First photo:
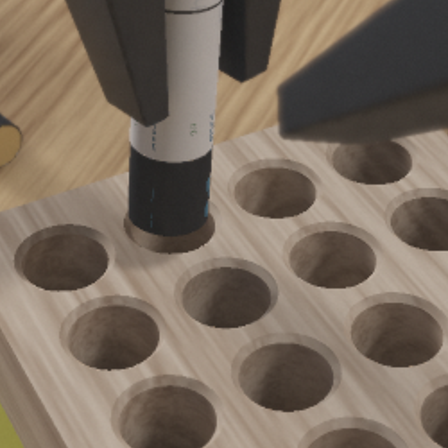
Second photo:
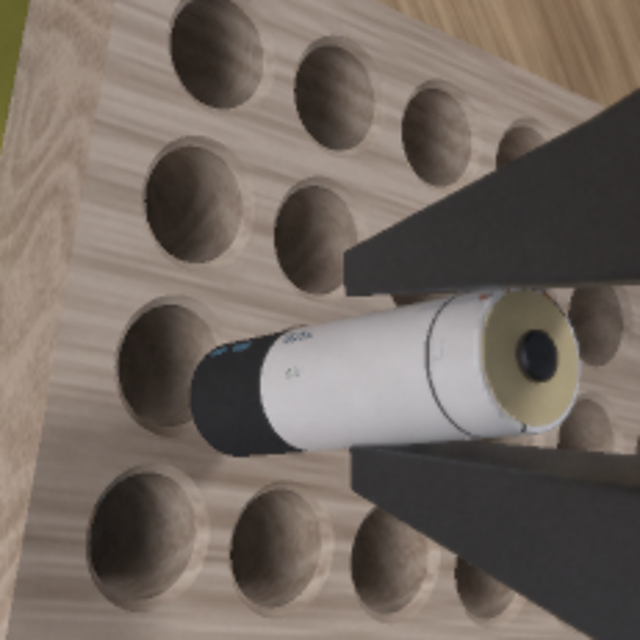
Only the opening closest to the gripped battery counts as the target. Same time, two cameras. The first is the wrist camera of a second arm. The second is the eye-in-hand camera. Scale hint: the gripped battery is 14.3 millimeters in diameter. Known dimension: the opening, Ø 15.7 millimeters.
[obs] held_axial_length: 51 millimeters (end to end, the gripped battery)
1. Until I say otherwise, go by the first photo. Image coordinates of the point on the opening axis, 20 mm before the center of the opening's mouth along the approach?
(169, 134)
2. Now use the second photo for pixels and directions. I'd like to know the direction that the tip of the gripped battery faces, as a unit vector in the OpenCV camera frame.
[-0.59, 0.20, 0.78]
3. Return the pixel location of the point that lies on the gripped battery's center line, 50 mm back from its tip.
(532, 356)
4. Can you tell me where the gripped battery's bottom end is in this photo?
(236, 399)
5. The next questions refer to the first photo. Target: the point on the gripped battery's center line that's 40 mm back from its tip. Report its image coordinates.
(178, 11)
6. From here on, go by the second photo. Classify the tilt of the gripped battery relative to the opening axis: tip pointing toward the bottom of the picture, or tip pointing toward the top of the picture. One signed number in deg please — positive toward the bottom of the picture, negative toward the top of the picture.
7
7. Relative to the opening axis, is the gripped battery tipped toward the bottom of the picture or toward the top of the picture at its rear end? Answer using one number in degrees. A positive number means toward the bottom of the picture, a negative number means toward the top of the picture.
-7
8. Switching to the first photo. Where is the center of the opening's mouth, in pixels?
(172, 221)
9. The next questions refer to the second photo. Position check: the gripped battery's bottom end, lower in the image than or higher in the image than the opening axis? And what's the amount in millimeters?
lower, 4 mm
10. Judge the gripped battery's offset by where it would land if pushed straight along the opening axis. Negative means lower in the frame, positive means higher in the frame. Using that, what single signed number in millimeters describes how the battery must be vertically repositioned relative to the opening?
+4 mm
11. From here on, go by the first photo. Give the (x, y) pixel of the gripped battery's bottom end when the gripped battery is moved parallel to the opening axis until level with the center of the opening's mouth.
(168, 243)
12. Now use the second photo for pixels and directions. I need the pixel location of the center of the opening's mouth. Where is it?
(175, 365)
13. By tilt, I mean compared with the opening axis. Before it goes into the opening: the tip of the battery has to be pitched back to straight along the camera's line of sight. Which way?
Toward the lens
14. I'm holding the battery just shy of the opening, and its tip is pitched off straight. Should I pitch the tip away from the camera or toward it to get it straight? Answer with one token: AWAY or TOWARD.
TOWARD
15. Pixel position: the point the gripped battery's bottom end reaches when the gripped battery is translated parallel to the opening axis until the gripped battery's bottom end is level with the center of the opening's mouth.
(205, 397)
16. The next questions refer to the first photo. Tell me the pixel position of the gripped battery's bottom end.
(167, 215)
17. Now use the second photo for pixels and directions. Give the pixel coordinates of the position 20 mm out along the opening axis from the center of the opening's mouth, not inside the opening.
(271, 368)
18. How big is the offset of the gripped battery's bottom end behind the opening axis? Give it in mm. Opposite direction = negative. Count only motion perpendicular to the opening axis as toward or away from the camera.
5
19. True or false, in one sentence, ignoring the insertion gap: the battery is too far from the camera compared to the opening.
True, it is too far from the camera.
